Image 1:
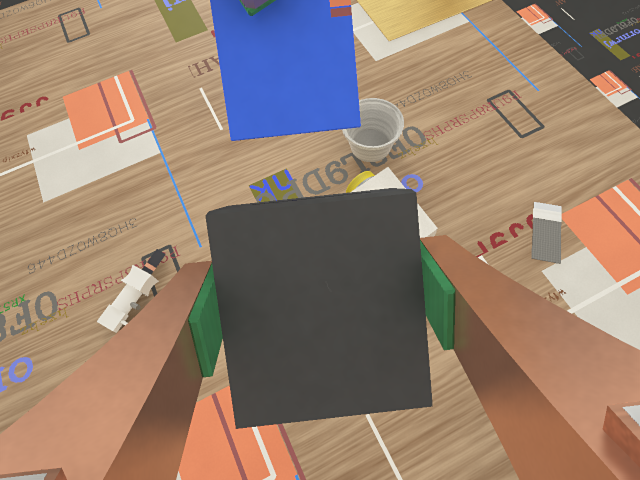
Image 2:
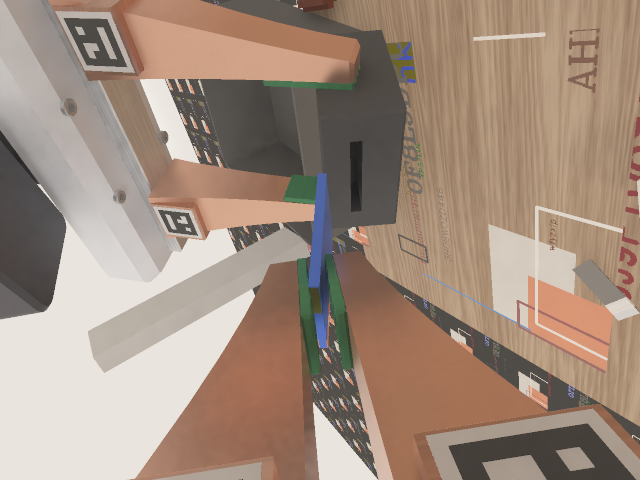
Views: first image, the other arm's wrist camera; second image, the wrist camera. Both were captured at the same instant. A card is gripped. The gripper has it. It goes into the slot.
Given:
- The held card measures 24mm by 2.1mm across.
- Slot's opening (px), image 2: [356, 179]
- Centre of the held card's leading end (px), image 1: [296, 134]
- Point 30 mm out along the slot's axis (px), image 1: [295, 49]
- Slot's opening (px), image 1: [311, 198]
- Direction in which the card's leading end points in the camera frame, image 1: [0.11, 0.97, 0.23]
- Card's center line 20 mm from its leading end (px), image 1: [282, 17]
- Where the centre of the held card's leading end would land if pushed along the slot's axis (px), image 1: [303, 201]
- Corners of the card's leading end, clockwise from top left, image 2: [317, 173], [326, 172], [332, 240], [325, 240]
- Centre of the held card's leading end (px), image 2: [325, 209]
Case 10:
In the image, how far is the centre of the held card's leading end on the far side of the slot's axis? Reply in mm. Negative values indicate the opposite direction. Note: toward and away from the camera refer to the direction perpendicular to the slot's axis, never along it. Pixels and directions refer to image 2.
-2.1
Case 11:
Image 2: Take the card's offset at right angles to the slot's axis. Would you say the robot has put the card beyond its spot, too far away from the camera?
No
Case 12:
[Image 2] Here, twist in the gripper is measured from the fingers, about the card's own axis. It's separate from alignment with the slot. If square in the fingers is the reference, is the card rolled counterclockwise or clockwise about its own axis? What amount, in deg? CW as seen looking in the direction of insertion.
Clockwise, 0.3°
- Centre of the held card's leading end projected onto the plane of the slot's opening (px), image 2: [323, 177]
